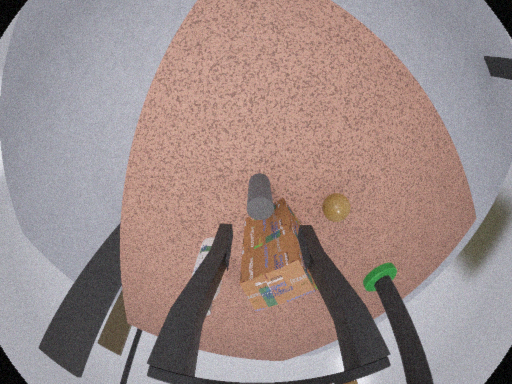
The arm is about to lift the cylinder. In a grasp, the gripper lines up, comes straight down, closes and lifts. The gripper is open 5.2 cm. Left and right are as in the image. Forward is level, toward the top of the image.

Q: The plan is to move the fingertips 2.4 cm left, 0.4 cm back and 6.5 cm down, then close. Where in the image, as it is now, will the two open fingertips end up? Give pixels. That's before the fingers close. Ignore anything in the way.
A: (218, 195) and (265, 196)

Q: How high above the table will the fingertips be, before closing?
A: 3.9 cm

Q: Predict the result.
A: A finger hits the cylinder on the way in.

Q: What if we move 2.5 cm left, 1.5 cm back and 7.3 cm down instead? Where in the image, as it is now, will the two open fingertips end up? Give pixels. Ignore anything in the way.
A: (219, 200) and (263, 201)

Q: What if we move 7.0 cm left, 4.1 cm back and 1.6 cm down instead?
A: (172, 247) and (220, 251)

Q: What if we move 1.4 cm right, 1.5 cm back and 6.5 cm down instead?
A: (251, 204) and (297, 205)

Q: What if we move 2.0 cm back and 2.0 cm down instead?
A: (236, 233) and (291, 234)

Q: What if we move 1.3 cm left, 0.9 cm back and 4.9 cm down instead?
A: (225, 206) and (275, 207)

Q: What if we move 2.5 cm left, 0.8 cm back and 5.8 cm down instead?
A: (215, 201) and (264, 203)

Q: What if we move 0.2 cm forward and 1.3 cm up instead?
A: (230, 238) and (302, 239)

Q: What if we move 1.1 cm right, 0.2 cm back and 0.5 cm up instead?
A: (246, 236) and (312, 236)
